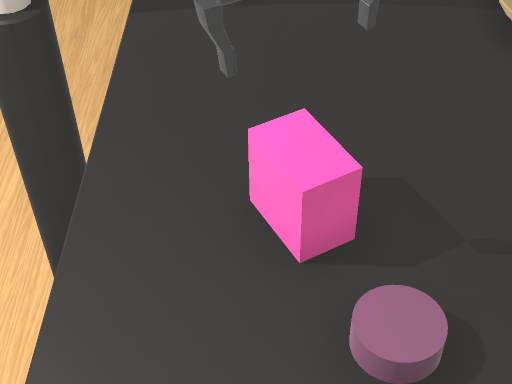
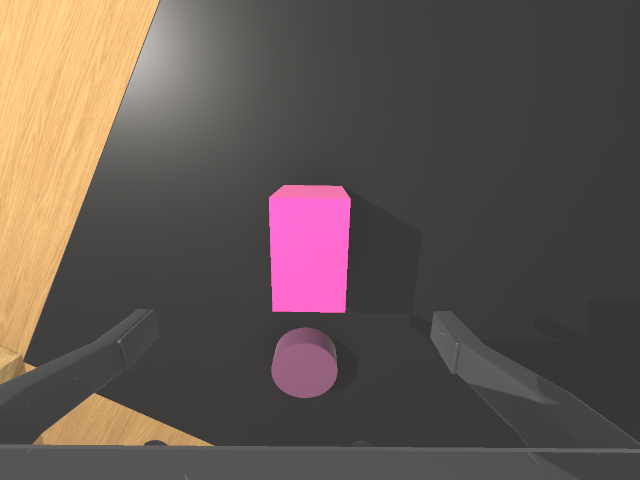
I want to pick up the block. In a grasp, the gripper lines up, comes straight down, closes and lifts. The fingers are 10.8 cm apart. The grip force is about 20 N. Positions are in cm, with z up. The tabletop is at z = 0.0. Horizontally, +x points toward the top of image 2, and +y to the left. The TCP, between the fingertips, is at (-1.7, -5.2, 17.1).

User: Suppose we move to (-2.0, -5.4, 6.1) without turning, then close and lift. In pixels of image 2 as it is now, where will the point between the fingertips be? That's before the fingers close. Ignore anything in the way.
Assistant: (311, 245)

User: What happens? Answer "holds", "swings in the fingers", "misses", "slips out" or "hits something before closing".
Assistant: holds
